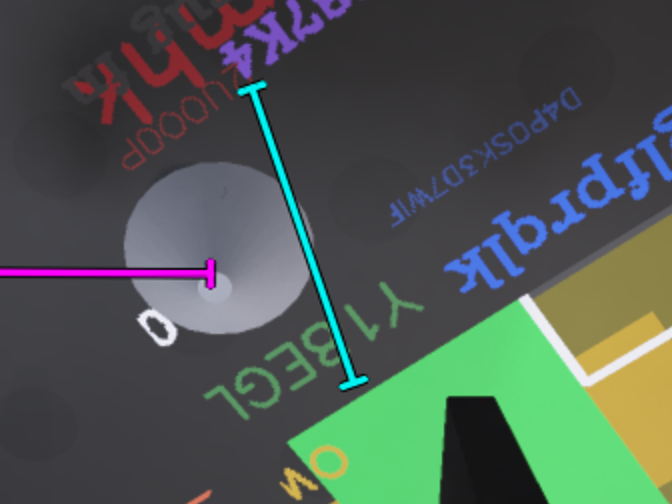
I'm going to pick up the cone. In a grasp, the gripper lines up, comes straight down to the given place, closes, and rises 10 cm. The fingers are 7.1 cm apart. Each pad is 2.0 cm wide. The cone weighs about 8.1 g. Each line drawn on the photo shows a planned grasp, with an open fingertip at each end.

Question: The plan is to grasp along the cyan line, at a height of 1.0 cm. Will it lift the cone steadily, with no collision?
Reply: No.
